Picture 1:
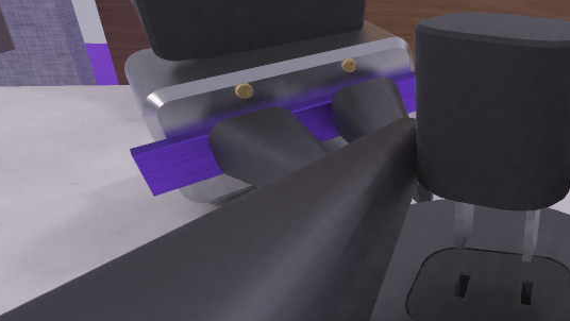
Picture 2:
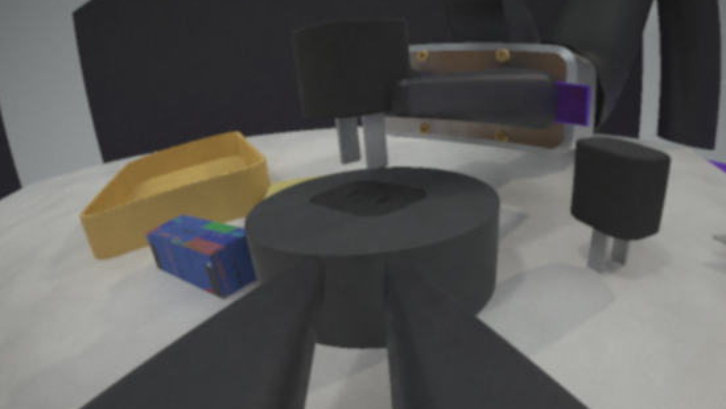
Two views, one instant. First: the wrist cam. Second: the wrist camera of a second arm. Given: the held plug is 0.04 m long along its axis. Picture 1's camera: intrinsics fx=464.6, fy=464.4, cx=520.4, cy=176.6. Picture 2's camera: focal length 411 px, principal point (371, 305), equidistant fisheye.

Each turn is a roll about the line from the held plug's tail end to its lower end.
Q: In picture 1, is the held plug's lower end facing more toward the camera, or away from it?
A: Away
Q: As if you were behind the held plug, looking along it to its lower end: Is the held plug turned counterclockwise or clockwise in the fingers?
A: Clockwise
